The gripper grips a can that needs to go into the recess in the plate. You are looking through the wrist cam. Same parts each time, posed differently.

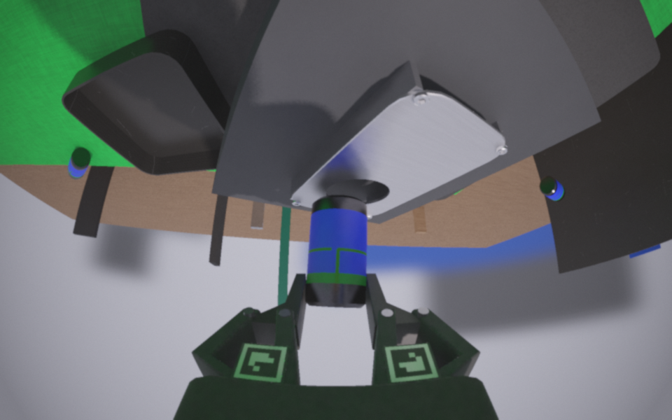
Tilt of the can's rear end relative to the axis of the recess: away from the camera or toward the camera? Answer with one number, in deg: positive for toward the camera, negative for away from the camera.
0
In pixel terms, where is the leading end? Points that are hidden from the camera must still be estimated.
x=339, y=204
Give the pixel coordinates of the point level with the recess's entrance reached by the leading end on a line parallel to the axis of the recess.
x=339, y=196
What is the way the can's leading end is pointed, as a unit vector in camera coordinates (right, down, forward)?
[0.04, -0.94, 0.34]

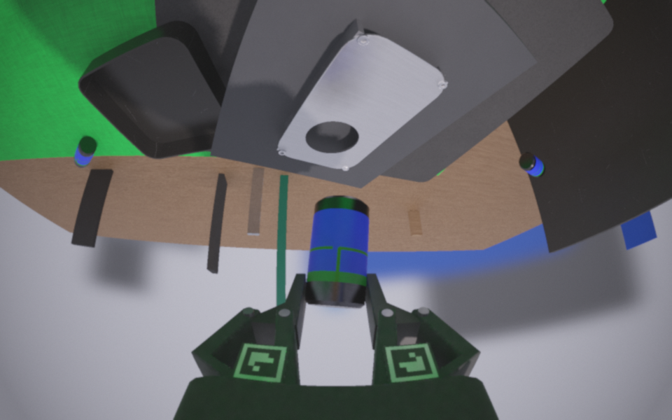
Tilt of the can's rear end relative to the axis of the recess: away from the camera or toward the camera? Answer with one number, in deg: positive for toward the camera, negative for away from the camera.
0
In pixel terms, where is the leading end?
x=342, y=205
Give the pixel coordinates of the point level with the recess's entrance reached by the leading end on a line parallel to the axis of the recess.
x=338, y=135
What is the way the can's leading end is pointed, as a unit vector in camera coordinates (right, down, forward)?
[0.08, -0.92, 0.38]

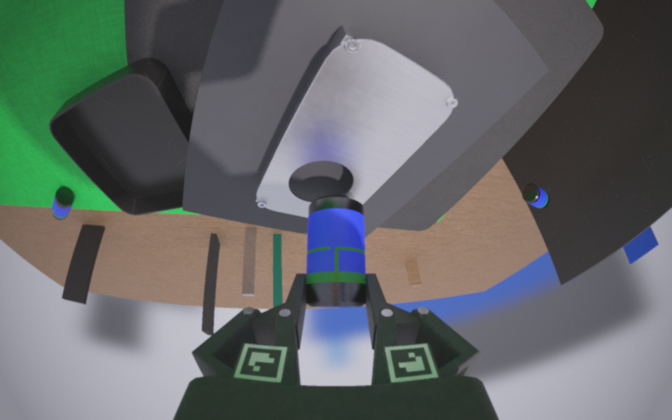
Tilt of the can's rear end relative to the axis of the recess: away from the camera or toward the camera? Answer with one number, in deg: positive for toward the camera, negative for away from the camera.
-12
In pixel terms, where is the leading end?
x=336, y=205
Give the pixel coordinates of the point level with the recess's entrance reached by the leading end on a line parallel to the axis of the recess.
x=334, y=196
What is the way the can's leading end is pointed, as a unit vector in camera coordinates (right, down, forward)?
[0.00, -0.93, 0.37]

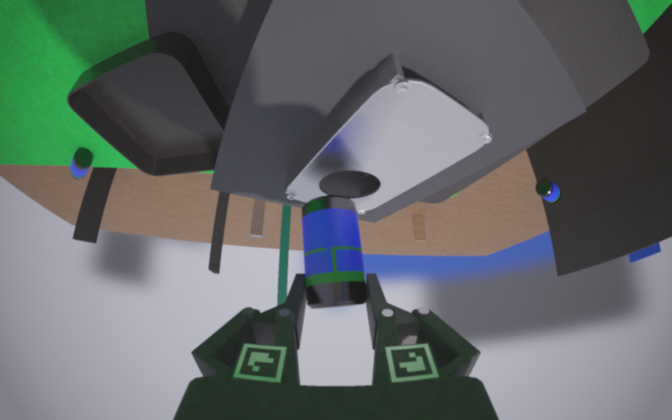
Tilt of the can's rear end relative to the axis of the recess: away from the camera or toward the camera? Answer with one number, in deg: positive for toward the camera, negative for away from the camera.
0
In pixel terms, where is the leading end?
x=328, y=205
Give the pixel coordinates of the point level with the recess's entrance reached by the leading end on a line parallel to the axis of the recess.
x=328, y=188
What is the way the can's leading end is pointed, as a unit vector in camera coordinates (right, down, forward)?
[-0.09, -0.92, 0.37]

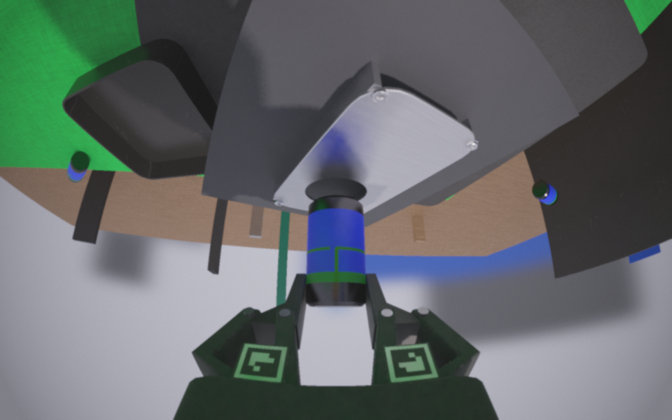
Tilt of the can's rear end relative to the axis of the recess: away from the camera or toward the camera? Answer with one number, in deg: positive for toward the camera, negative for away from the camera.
0
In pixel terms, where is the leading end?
x=335, y=205
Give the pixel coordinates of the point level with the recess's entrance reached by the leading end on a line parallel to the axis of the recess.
x=335, y=193
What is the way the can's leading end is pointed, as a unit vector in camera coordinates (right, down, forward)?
[0.00, -0.93, 0.38]
